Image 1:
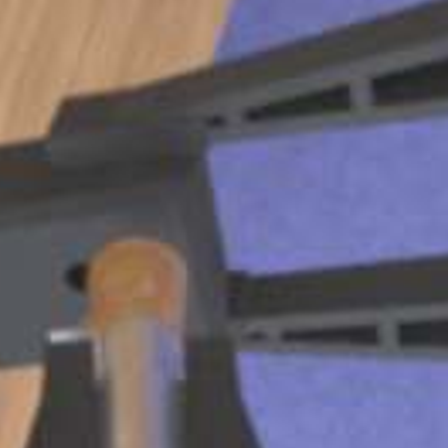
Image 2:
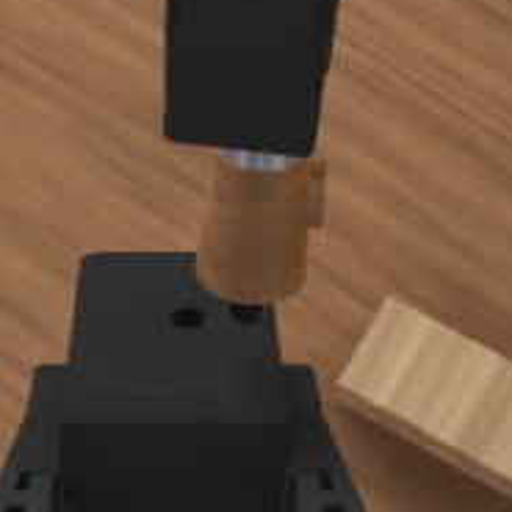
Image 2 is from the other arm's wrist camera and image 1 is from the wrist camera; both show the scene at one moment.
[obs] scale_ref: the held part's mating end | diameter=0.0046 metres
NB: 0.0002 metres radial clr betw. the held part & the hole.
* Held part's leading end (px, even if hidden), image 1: (137,256)
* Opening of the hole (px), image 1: (81,278)
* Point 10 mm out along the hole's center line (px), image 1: (74,316)
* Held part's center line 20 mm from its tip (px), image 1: (139,334)
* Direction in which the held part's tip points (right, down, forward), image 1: [0.01, -0.58, 0.81]
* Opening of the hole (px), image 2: (188,317)
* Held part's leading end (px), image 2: (247,314)
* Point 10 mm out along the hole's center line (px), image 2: (189,255)
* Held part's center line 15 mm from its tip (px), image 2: (256,213)
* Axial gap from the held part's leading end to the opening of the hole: 8.1 mm
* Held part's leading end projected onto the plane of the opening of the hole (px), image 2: (244,364)
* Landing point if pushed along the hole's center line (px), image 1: (141,226)
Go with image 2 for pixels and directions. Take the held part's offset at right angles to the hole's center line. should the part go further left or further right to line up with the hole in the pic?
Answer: further left
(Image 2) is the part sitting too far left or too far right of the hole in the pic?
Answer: too far right
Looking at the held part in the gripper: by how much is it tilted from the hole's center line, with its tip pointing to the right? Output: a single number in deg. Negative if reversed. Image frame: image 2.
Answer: -1
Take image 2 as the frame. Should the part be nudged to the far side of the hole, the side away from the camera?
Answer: Yes
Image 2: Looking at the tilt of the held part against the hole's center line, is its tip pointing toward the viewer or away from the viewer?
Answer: Away
